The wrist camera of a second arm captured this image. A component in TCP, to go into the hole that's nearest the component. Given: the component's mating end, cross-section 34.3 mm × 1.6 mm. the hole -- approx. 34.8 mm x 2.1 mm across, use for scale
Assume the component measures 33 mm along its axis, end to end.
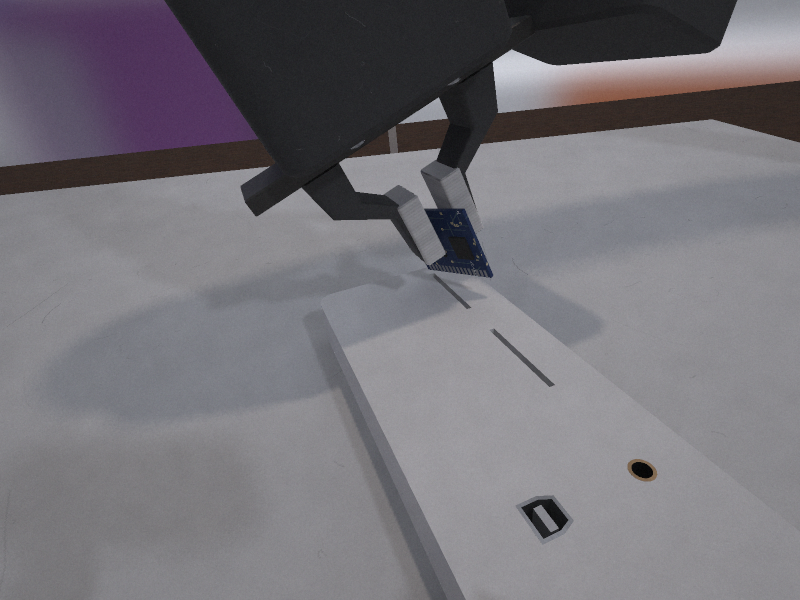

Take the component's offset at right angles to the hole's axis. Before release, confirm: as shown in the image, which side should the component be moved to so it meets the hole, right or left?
Left
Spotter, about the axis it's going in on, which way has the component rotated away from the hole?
Counterclockwise
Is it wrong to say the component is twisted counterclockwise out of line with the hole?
No
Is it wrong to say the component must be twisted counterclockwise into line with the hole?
Yes
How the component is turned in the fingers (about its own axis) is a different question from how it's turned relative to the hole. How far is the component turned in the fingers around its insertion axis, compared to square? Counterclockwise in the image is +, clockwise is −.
26°
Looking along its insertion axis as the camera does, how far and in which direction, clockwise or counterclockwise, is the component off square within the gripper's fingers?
It's 26° counterclockwise off square in the fingers.
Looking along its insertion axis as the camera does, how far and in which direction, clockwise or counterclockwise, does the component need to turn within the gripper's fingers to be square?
It needs to turn 26° clockwise in the fingers.
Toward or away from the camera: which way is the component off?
Away from the camera
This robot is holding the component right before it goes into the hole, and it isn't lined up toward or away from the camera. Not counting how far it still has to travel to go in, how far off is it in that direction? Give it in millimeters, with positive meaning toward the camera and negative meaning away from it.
-2.3 mm
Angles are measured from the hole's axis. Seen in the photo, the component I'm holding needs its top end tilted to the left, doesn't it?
No
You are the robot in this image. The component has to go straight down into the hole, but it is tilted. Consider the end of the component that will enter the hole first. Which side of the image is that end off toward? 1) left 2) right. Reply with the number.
2
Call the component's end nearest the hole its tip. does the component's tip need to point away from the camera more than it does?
no
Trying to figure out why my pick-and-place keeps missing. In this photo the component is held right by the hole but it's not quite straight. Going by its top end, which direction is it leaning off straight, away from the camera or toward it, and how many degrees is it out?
Toward the camera, 9°
